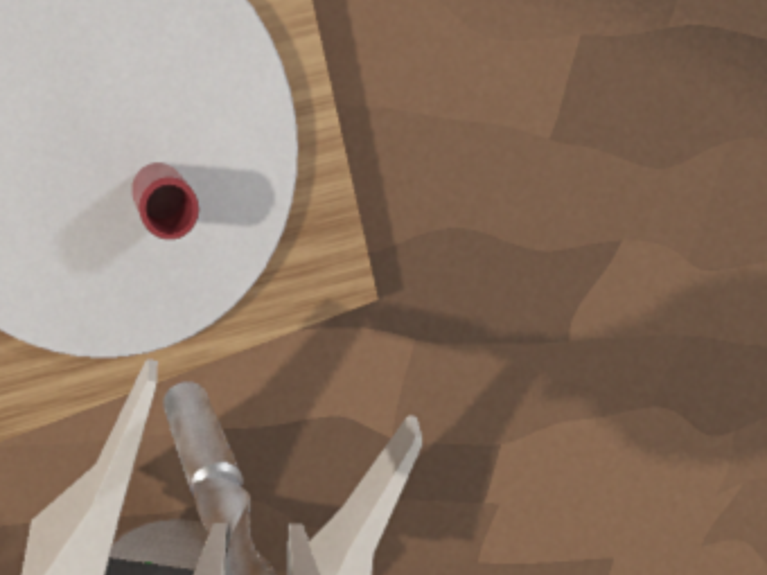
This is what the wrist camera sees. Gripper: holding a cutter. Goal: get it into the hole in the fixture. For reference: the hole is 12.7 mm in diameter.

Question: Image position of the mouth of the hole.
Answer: [169, 209]
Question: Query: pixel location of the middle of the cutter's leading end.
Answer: [184, 399]
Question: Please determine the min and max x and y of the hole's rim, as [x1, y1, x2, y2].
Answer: [145, 184, 193, 234]
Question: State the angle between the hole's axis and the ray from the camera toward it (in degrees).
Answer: 11.6°
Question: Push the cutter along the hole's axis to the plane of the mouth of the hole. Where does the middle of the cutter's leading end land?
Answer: [170, 355]
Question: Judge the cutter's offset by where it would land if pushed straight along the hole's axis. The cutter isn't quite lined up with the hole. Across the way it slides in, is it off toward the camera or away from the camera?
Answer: away
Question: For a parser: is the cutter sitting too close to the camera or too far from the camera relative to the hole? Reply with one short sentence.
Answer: It is too far from the camera.
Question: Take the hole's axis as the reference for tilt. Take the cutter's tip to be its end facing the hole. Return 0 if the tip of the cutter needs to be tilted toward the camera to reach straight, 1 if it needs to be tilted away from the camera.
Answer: 1
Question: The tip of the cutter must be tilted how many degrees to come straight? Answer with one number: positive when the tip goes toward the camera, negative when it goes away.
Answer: -8.5°
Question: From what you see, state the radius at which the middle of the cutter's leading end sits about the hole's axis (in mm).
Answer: 40.6 mm
